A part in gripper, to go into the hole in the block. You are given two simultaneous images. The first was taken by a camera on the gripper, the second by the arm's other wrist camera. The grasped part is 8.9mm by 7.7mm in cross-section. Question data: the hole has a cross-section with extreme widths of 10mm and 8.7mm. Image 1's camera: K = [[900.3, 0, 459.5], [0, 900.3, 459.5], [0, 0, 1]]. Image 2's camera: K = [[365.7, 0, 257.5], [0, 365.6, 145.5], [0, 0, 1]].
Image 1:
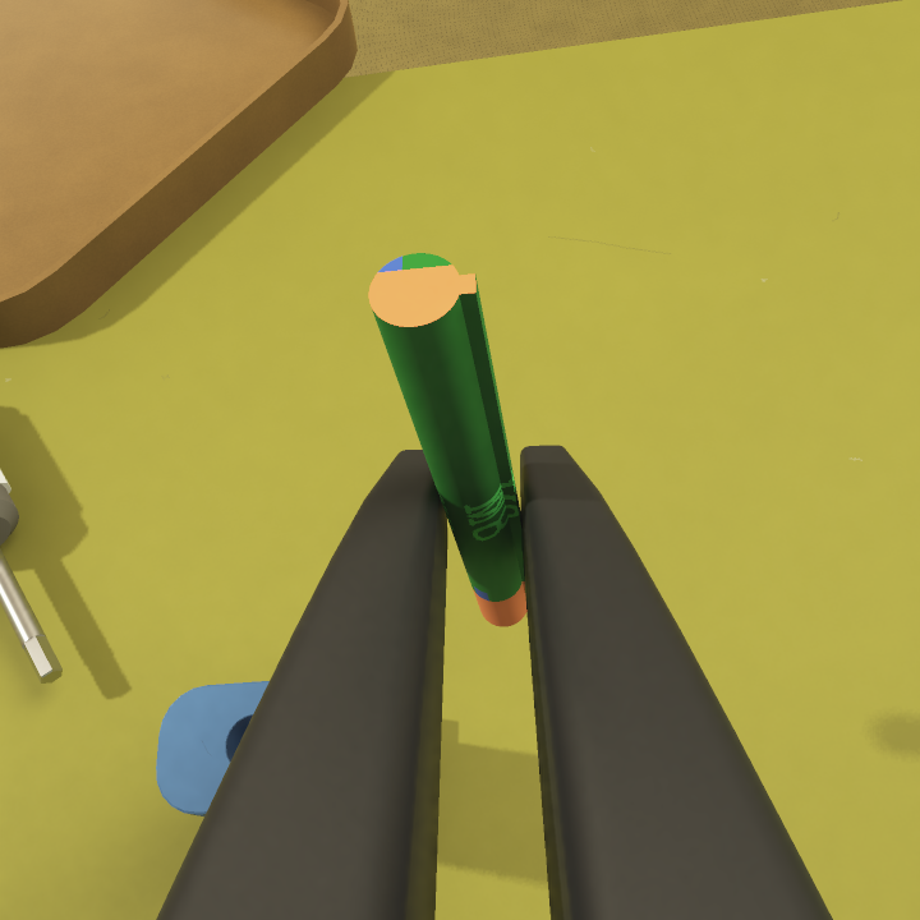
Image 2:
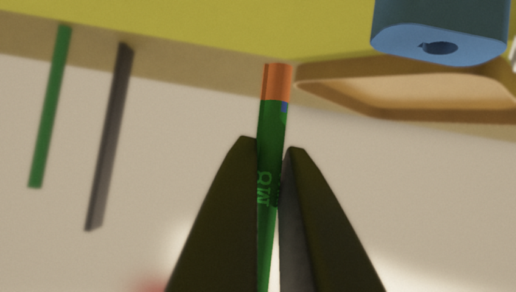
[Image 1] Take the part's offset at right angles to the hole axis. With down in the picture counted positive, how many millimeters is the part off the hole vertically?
-19.6 mm

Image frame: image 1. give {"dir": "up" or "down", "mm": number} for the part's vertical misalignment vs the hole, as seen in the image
{"dir": "up", "mm": 19.6}

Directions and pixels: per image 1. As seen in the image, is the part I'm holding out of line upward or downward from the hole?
upward

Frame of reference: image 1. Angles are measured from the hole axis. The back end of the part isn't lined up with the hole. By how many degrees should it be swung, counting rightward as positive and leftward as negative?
+3°

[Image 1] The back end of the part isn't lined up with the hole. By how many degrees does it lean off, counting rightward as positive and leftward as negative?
-3°

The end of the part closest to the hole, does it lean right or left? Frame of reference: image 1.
It leans right.

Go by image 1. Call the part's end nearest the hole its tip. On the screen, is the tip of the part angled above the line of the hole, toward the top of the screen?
No

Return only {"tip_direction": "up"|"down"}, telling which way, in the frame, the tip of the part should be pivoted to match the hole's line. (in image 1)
{"tip_direction": "up"}

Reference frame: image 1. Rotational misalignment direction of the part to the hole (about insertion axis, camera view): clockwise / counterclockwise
clockwise

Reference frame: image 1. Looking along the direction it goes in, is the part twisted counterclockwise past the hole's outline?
No.

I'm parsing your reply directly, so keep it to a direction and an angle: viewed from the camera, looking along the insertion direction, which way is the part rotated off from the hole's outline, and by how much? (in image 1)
clockwise 2°

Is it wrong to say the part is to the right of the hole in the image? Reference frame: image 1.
No

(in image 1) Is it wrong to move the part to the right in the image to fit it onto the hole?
Yes
